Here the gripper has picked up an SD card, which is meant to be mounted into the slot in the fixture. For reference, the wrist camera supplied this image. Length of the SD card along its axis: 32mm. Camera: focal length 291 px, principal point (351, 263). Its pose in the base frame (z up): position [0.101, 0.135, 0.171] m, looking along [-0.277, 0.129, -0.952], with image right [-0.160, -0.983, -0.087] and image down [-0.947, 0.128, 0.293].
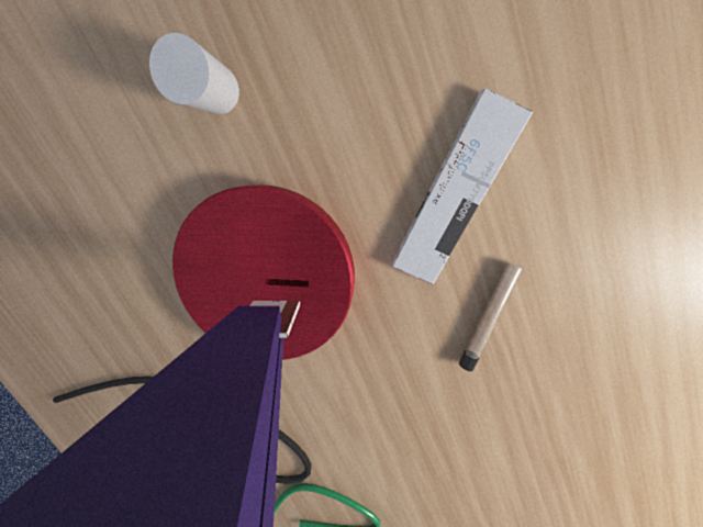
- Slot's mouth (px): (286, 282)
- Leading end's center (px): (276, 302)
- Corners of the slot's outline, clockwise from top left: (265, 278), (308, 280), (308, 287), (265, 285)
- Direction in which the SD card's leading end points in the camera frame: [0.00, -0.30, 0.95]
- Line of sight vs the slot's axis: 27°
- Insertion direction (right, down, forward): [0.09, -0.29, 0.95]
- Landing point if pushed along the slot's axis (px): (288, 287)

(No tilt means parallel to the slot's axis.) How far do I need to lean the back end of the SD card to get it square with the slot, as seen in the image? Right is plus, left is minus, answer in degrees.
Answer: -5°

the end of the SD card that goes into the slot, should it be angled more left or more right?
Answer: right

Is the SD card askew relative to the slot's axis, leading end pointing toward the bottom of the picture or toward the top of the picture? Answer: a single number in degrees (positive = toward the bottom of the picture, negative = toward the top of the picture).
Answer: 0

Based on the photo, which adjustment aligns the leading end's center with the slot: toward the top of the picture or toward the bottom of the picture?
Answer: Up

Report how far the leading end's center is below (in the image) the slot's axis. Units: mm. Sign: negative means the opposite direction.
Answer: 2.7

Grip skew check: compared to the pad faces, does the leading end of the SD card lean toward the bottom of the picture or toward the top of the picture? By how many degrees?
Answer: Can't tell exactly from this view: probably between 38° up and 21° down. A closer look or another angle would help.

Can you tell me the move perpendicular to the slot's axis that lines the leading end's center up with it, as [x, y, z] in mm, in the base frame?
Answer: [2.9, 0.7, 0.0]

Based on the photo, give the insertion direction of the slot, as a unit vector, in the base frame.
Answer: [0.00, 0.00, -1.00]

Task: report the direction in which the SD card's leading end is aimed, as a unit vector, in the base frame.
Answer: [0.02, 0.09, -1.00]
